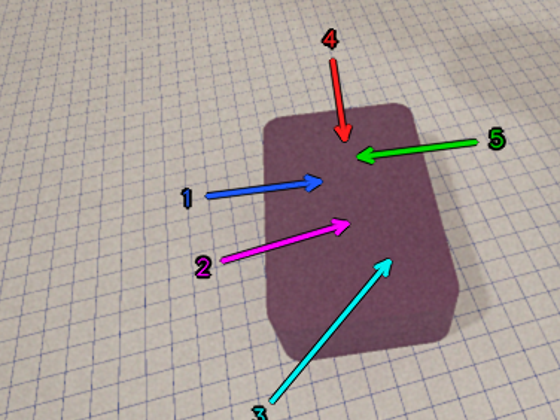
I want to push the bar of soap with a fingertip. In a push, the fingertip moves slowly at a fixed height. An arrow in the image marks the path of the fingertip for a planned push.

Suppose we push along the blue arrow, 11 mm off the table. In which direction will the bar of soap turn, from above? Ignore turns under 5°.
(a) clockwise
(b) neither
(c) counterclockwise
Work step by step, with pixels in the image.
The push goes from [208, 196] to [319, 181].
In the image, it goes mostly right.
The center of mass is at [351, 221].
The push's line passes above the center of mass.
Pushing right, above the center of mass, turns it clockwise.
Answer: a
